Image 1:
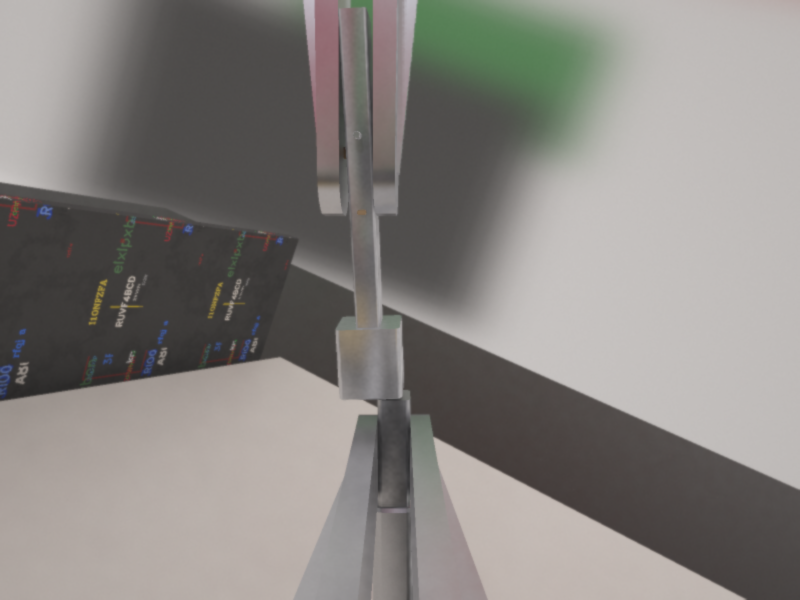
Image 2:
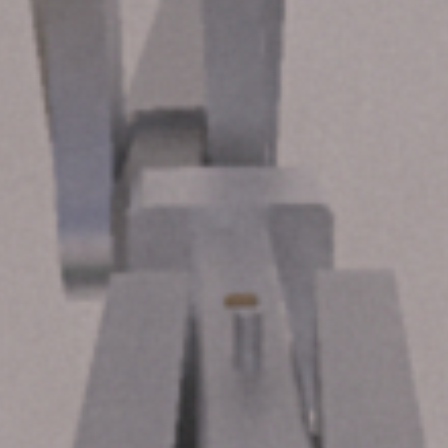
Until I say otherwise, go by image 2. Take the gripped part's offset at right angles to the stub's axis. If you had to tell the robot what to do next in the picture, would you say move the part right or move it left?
I'd say move it left.
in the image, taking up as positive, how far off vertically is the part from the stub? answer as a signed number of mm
-1.8 mm
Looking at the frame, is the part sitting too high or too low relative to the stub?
Too low
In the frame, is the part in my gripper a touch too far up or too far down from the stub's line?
down
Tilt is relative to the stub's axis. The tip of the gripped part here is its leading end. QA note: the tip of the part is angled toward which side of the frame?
Left
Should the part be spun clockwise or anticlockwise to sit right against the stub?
anticlockwise
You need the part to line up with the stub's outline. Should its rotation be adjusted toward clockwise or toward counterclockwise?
It should be adjusted toward counterclockwise.
